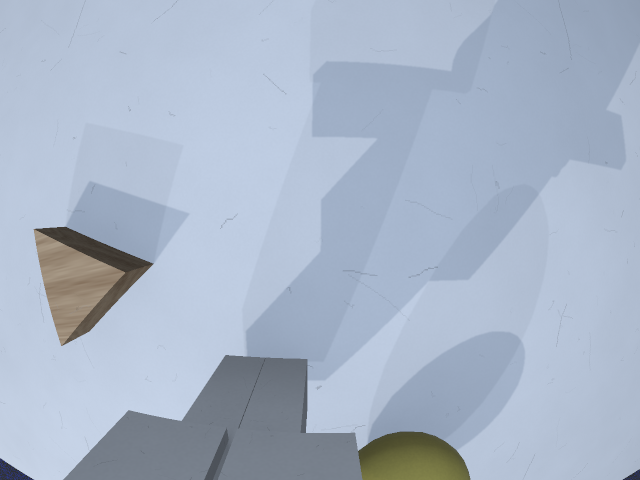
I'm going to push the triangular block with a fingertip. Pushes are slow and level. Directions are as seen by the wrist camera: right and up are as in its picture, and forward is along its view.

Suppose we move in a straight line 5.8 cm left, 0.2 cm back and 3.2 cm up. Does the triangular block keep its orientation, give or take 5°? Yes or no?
No

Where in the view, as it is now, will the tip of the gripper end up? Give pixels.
(106, 282)

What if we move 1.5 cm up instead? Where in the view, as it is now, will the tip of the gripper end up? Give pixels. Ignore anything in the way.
(265, 338)

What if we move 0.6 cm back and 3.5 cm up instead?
(259, 278)

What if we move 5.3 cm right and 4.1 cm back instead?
(475, 444)
